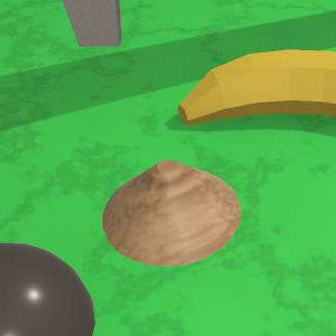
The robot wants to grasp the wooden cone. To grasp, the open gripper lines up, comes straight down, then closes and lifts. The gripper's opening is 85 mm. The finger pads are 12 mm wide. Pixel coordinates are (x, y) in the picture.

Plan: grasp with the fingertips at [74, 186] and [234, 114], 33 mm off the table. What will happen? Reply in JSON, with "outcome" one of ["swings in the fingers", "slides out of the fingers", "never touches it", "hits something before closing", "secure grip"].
{"outcome": "never touches it"}
